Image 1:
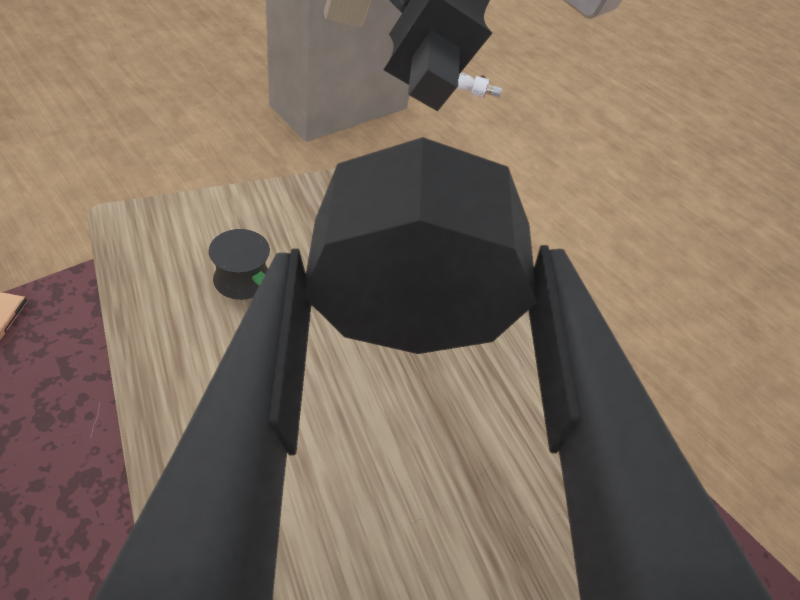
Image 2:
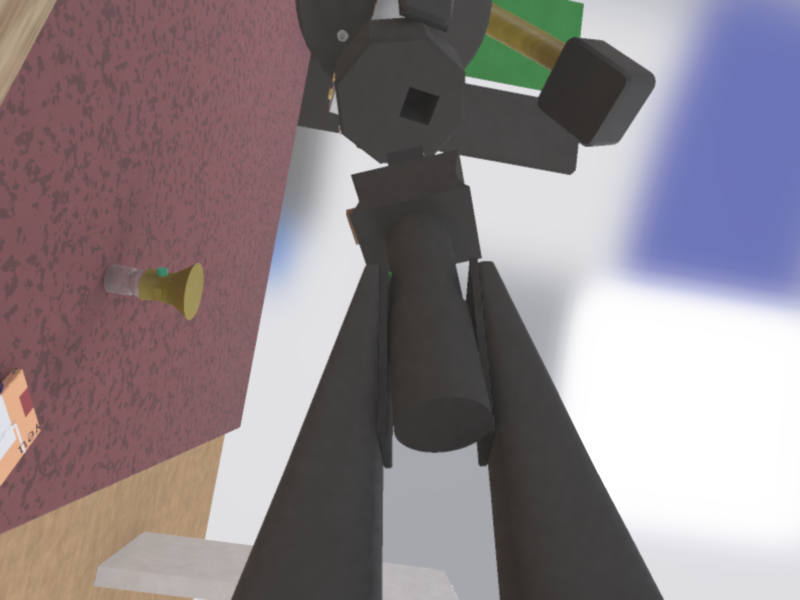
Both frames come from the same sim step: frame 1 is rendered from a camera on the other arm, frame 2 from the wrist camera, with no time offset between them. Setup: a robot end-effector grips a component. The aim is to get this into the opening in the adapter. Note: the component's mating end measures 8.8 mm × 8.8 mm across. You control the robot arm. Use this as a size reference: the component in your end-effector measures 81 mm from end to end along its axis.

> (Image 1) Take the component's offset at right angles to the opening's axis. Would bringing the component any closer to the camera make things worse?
No
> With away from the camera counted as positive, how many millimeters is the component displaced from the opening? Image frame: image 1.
6.3 mm
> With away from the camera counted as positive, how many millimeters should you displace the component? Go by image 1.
-6.3 mm
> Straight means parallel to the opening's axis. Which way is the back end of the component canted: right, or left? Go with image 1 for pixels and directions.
It's canted right.
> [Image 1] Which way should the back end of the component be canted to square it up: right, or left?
It should be canted left.
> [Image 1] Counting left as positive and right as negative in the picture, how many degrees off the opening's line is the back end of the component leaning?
-1.9°
